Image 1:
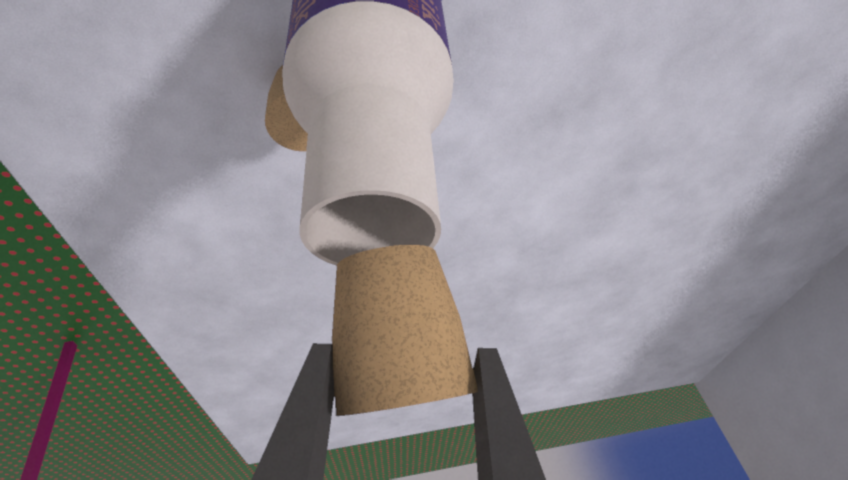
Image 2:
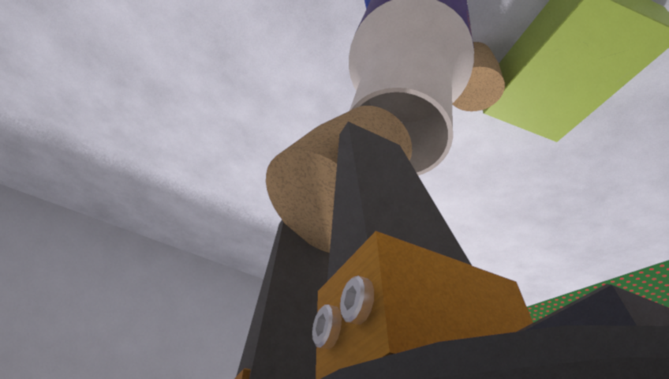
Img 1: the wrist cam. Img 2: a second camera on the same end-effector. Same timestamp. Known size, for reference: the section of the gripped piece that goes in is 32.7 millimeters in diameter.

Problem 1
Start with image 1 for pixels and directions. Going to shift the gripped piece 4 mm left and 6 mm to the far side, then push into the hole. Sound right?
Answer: No. That move goes the wrong way. Tilt the gripped piece's tail end 7 deg left and 17 deg to the near side, pivoting on its leading end. Shift the gripped piece 4 mm left and 6 mm to the near side. Then guide it straight in.
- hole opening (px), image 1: (371,235)
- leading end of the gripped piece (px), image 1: (386,260)
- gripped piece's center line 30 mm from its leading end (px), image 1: (404,377)
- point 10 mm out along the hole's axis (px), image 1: (371,268)
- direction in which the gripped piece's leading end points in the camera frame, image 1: [-0.16, -0.94, 0.29]
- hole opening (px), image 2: (396,136)
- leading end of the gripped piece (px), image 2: (374,142)
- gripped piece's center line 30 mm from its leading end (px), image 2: (328,193)
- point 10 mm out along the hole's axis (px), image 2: (393,154)
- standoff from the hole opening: 4 mm
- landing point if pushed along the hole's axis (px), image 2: (375,135)
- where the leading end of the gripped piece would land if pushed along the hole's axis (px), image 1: (386,247)
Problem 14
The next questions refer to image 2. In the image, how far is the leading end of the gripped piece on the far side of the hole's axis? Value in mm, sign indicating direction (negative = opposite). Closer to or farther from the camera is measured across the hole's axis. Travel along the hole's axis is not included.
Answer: +1
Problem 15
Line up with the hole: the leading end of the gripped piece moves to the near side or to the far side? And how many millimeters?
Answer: near side, 1 mm
